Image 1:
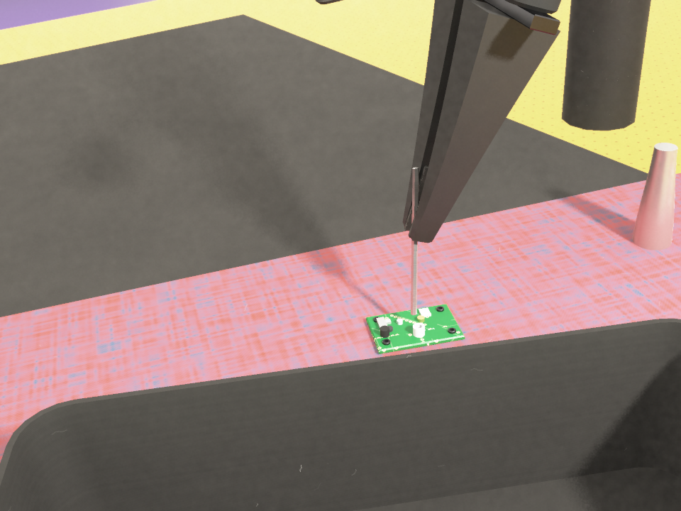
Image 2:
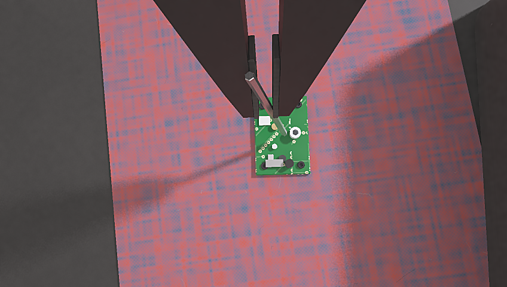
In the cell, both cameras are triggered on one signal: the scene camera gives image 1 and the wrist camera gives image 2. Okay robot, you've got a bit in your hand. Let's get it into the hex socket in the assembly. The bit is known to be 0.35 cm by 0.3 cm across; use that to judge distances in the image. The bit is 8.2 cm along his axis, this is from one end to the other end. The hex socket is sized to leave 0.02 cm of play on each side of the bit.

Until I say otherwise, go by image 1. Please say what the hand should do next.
Tilt the bit's tail end 2 degrees to the left and 12 degrees nearer to the camera, pivoting on its tip. Move the bit 0.003 m to the right and 0.006 m nearer to the camera. Then push it straight in.
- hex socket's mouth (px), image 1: (418, 326)
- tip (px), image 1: (413, 314)
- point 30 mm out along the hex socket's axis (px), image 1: (417, 279)
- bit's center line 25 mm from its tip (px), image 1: (414, 271)
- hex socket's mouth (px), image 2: (295, 132)
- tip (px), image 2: (284, 133)
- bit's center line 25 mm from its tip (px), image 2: (277, 122)
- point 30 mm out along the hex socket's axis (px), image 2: (300, 123)
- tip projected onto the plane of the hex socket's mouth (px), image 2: (284, 134)
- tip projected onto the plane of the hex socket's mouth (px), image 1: (413, 319)
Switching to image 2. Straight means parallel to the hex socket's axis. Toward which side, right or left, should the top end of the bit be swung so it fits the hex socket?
right
